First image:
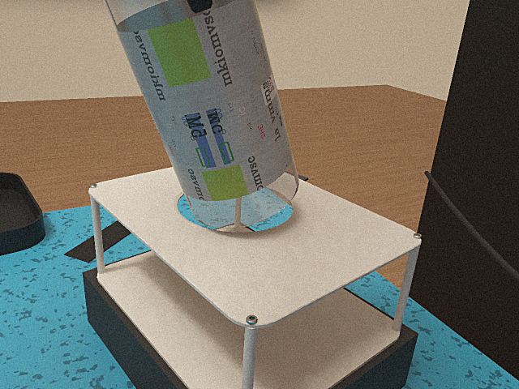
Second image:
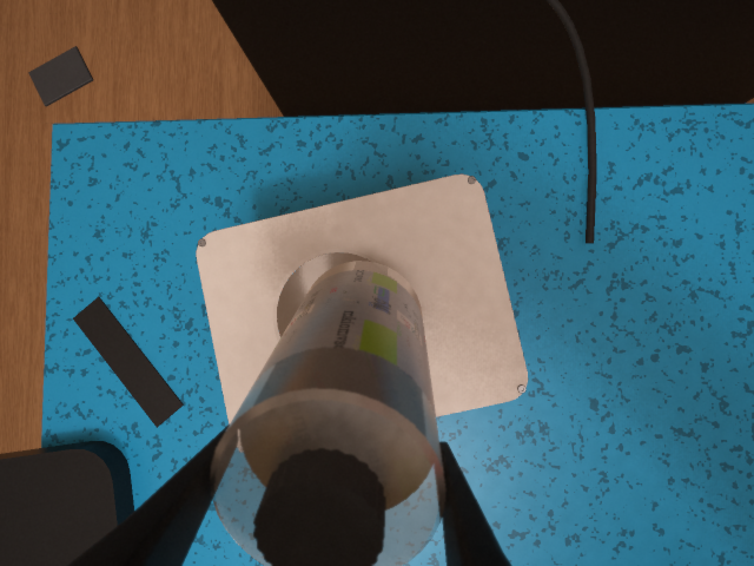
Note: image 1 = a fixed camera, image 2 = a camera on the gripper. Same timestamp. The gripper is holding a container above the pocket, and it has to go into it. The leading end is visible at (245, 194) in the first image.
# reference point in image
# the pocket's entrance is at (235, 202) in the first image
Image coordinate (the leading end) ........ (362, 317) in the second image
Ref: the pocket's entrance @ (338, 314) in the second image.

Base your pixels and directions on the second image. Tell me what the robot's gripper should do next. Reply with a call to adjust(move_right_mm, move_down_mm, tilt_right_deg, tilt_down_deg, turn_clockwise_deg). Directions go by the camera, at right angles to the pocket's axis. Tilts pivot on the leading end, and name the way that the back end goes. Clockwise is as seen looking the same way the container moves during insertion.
adjust(-14.9, -1.4, 0, -20, 0)
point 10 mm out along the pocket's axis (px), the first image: (236, 188)
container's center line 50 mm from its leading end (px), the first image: (219, 117)
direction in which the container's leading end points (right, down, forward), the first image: [0.25, 0.81, 0.54]
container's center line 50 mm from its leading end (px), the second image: (354, 359)
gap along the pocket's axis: 12 mm
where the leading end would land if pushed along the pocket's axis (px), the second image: (364, 317)
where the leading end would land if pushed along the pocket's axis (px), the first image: (244, 213)
